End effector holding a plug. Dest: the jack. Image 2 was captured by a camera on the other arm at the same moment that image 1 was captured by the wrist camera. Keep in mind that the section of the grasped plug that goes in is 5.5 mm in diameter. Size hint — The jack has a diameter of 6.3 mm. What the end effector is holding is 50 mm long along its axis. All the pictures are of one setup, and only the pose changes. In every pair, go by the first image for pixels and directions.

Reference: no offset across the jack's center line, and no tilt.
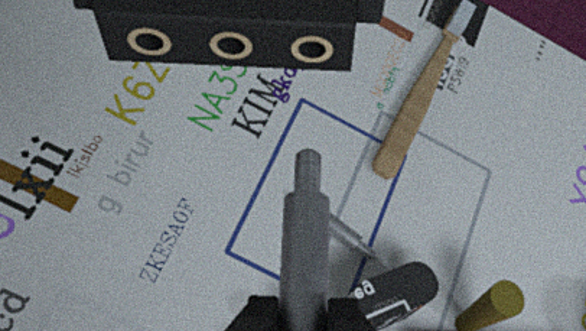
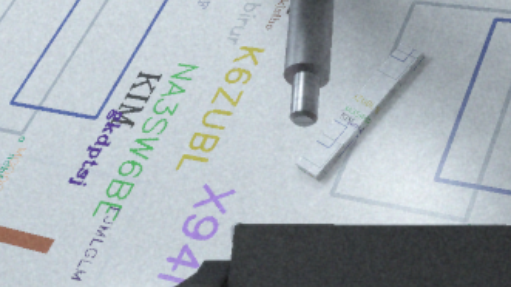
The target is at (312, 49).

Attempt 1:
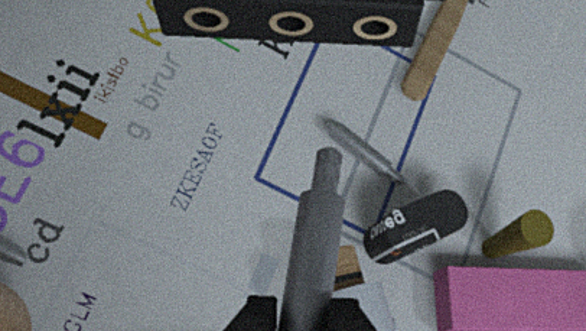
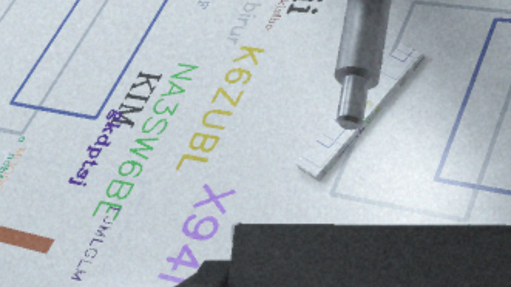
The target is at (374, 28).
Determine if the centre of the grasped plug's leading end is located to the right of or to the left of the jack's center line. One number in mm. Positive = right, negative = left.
-8.9

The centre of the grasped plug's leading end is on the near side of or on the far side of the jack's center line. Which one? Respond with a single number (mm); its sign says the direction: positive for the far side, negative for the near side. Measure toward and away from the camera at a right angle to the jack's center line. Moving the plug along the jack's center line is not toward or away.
+2.2

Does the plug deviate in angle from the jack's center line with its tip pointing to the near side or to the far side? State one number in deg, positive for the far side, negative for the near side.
+6

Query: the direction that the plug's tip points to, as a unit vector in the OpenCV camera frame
[0.13, -0.91, 0.39]
